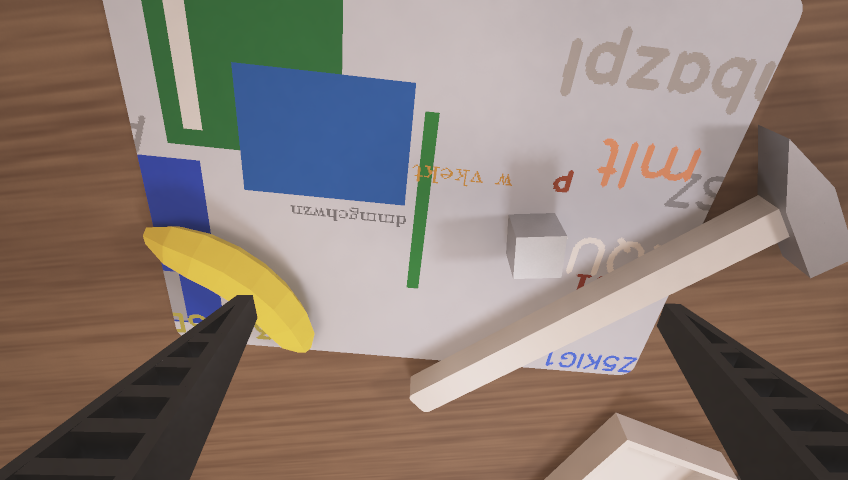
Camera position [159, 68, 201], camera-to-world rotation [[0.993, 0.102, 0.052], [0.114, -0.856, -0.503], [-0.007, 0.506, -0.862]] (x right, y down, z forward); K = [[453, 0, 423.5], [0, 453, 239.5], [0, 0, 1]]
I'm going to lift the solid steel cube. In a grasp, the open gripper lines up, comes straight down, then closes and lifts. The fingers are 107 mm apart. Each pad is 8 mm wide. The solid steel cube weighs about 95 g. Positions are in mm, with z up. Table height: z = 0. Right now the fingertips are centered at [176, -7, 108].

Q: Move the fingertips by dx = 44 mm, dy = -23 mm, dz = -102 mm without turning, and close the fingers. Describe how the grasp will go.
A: It's held firmly, and lifts cleanly.

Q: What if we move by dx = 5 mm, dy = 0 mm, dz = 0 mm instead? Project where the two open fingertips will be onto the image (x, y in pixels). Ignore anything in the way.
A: [273, 308] and [678, 316]

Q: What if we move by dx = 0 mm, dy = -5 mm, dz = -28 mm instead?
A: [284, 264] and [616, 270]

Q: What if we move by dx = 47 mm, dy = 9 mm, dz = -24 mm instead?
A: [434, 248] and [785, 255]
